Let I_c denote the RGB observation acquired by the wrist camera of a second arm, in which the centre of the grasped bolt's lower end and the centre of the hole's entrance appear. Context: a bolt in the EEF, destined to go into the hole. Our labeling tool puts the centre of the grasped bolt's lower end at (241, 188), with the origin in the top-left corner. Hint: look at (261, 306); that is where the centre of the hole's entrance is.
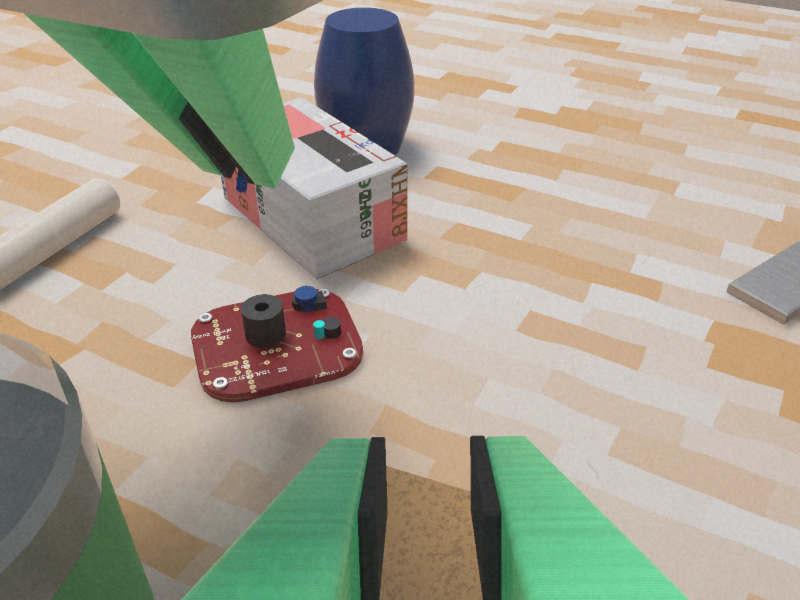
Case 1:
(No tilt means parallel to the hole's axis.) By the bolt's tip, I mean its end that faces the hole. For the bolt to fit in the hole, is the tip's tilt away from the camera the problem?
Yes
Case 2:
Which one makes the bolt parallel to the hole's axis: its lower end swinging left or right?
Right
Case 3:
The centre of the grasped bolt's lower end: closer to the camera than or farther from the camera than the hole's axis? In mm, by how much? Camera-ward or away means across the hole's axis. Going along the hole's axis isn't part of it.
3.0 mm farther
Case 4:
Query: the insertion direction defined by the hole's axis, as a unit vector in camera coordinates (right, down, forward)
[0.00, 0.78, 0.62]
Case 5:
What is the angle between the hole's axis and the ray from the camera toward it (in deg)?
52
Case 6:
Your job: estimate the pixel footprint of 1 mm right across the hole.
3.4
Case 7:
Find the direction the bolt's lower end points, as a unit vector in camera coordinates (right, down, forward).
[-0.26, 0.57, 0.78]
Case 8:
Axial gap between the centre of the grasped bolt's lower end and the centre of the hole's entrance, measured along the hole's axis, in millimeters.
38.5 mm
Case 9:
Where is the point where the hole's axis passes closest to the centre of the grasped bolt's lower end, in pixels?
(245, 194)
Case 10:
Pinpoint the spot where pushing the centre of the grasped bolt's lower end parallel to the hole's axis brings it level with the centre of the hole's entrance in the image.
(258, 301)
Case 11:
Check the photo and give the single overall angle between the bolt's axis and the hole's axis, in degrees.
22
